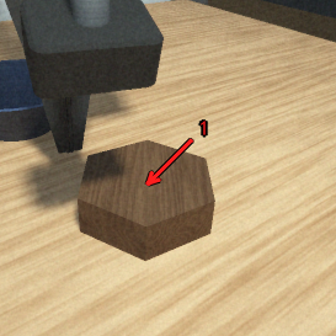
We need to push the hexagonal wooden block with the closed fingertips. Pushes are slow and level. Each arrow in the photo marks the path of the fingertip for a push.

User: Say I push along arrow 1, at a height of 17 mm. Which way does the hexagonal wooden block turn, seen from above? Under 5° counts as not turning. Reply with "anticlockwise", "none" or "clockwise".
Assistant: none
